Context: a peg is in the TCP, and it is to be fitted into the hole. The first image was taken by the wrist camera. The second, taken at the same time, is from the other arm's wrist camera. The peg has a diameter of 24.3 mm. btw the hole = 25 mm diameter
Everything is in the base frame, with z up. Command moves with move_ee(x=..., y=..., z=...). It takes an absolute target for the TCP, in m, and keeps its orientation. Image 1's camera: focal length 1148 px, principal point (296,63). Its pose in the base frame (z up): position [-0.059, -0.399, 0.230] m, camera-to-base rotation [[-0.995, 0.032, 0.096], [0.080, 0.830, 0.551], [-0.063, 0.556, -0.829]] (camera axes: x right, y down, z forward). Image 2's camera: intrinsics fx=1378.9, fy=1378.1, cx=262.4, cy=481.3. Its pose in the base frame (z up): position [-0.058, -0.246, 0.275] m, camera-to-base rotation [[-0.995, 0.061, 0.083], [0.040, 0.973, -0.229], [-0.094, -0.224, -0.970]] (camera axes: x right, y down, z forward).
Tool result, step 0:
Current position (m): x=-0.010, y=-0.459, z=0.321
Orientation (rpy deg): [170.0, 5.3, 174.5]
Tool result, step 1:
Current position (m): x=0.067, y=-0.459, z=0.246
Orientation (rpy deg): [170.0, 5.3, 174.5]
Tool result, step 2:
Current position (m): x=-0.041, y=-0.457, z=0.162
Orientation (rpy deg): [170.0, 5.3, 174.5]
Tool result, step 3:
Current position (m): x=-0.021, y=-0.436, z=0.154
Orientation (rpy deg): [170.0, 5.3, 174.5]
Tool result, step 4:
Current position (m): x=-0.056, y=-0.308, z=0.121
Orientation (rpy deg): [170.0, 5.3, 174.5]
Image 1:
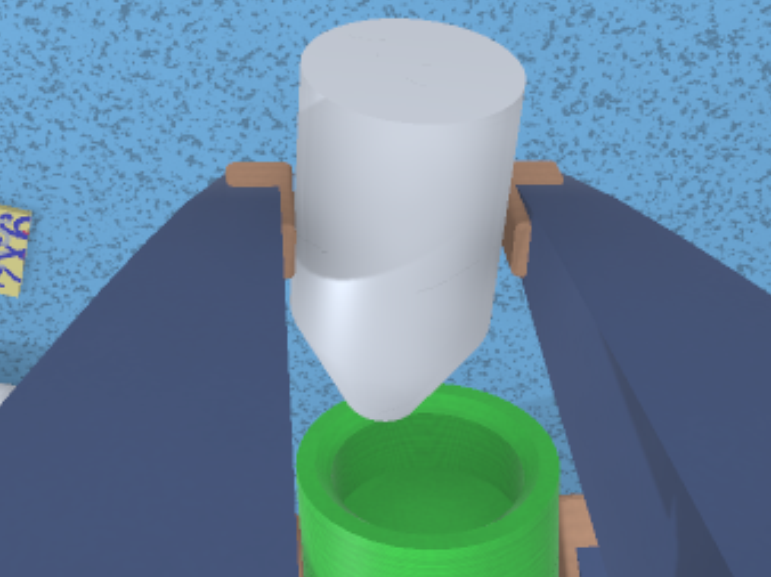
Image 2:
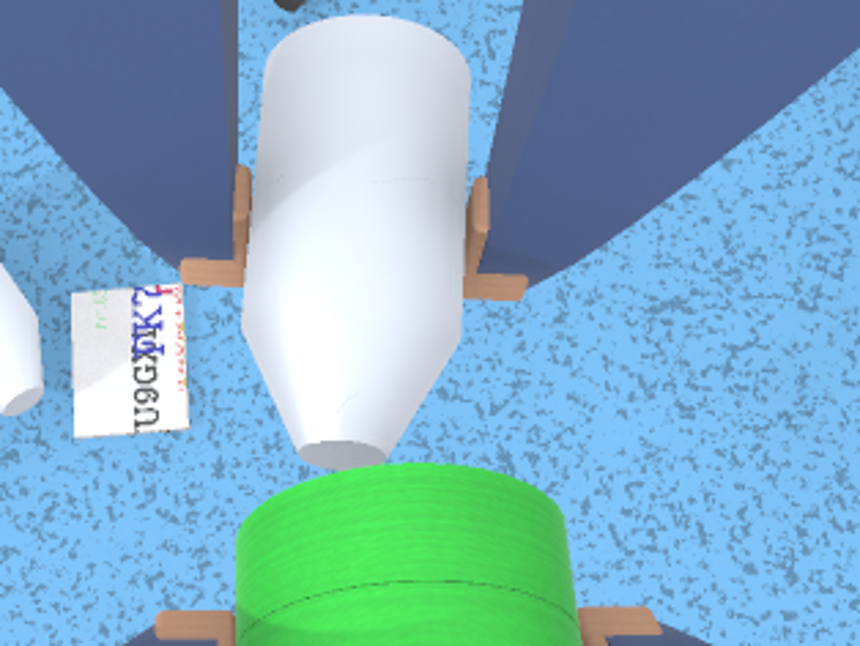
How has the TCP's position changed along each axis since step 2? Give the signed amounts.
x=-0.015, y=0.149, z=-0.041

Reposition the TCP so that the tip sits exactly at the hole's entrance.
move_ee(x=-0.061, y=-0.298, z=0.123)
